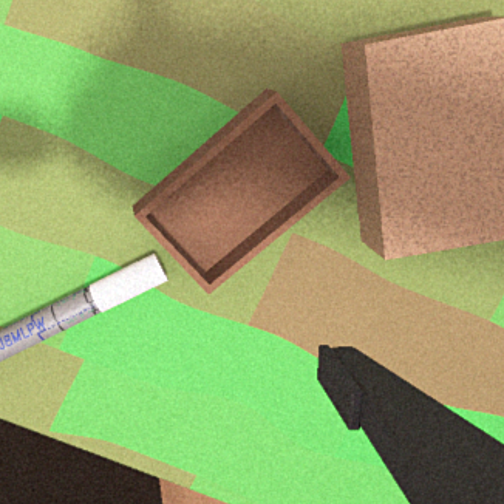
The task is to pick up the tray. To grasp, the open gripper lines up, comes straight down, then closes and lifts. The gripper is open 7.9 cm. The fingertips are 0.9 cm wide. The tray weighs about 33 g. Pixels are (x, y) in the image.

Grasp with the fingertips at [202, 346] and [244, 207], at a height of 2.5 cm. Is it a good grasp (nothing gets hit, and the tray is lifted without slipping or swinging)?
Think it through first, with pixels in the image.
Way in: clear.
Between the pads: nothing. They close 0.5 cm short of it.
Answer: No
